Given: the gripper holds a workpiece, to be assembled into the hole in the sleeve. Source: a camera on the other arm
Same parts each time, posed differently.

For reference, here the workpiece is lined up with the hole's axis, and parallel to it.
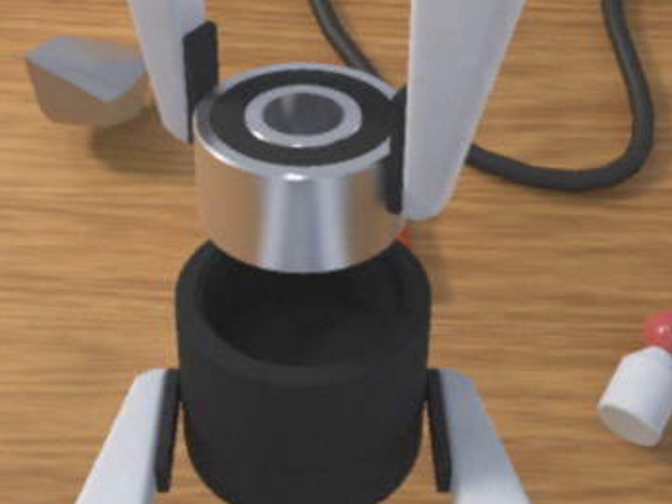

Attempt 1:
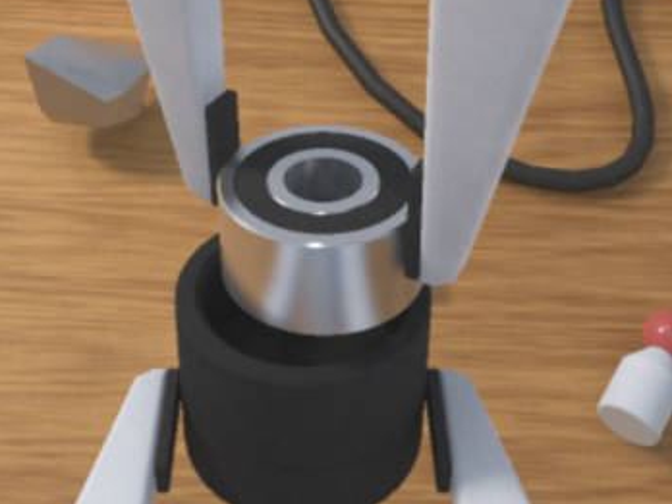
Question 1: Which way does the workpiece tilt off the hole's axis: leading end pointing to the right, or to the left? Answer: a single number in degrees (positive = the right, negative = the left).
1
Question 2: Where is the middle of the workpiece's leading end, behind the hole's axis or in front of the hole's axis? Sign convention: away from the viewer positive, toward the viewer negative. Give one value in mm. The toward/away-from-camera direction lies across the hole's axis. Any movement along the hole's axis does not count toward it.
0.2
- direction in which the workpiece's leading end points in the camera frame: [0.01, 0.90, 0.44]
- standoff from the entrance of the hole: 3.8 mm

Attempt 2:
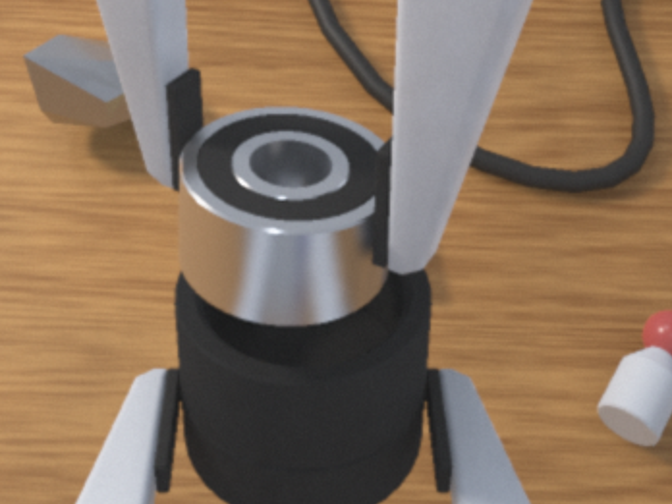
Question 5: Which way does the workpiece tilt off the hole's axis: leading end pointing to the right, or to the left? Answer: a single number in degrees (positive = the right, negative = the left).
-4
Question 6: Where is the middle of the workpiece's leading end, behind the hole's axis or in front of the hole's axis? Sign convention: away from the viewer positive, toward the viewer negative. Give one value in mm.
-3.6
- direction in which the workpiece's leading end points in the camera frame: [-0.07, 0.89, 0.45]
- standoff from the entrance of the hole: 9.0 mm

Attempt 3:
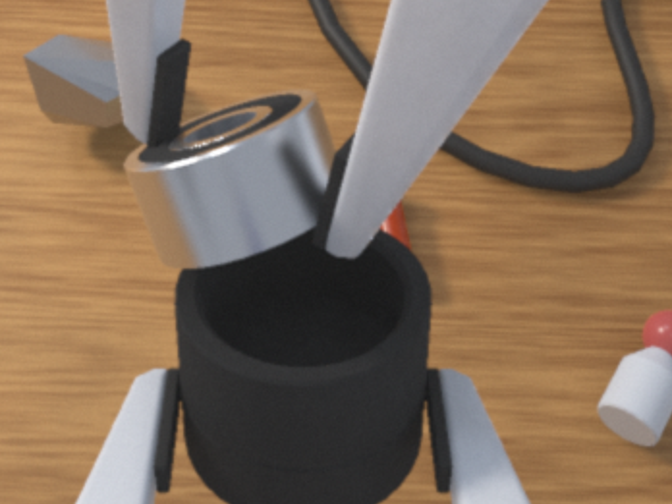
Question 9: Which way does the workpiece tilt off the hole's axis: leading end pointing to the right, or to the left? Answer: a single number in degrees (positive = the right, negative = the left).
19
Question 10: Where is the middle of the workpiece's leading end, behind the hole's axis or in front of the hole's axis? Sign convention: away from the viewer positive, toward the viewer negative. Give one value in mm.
3.6
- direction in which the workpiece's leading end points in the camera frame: [0.33, 0.94, 0.13]
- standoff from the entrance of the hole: 8.7 mm

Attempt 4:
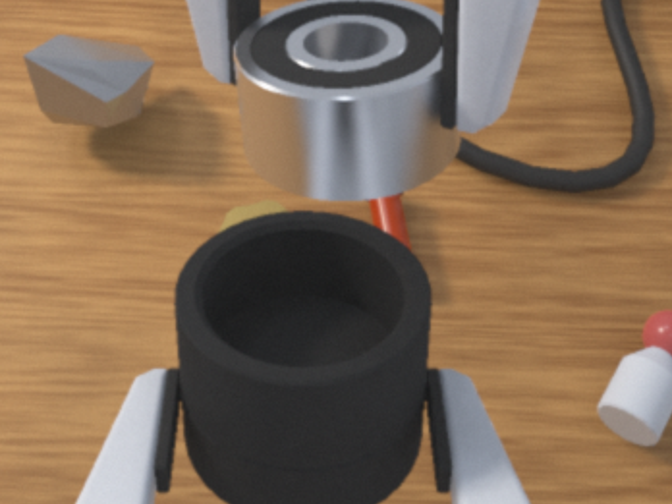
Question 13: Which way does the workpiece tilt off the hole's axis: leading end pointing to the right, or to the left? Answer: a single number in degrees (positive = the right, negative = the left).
4
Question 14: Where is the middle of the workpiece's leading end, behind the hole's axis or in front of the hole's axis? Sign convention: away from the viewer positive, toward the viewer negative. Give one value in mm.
0.7
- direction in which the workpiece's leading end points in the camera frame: [0.07, 0.89, 0.44]
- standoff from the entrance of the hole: 23.7 mm

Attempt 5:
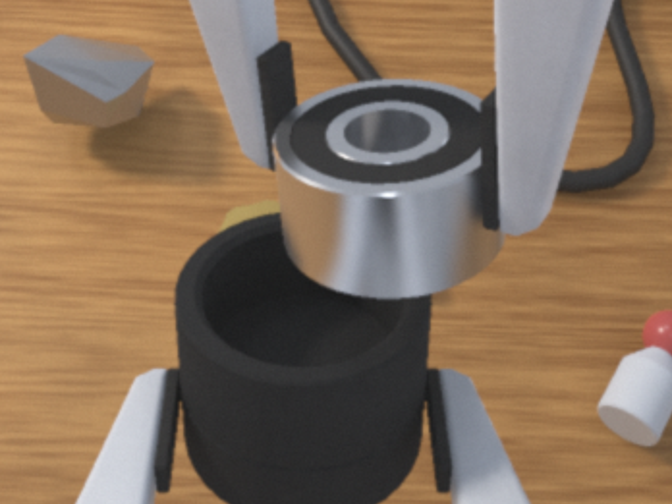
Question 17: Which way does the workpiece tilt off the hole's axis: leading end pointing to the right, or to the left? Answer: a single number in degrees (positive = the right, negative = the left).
5
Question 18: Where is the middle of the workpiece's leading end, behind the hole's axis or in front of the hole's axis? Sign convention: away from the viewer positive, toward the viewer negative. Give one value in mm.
-6.4
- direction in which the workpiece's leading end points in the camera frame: [0.09, 0.91, 0.40]
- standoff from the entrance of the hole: 15.4 mm

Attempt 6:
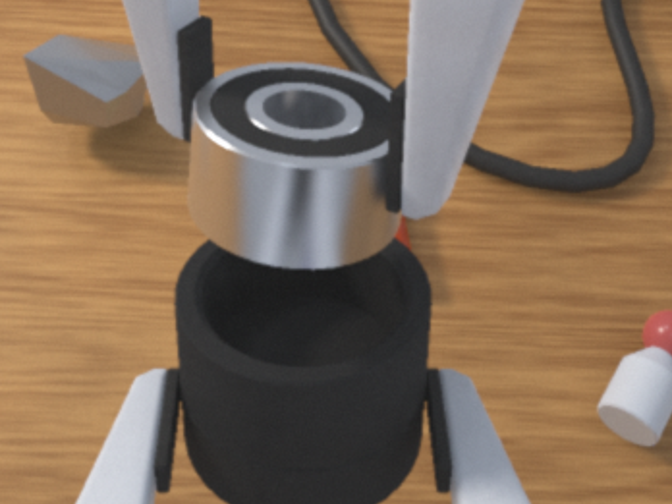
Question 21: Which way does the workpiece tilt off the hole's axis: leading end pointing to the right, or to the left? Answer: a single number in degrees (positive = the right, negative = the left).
-5
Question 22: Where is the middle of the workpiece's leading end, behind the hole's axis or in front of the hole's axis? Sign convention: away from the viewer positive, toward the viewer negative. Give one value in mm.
-2.0
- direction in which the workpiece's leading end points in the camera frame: [-0.09, 0.92, 0.39]
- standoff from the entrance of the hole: 15.3 mm
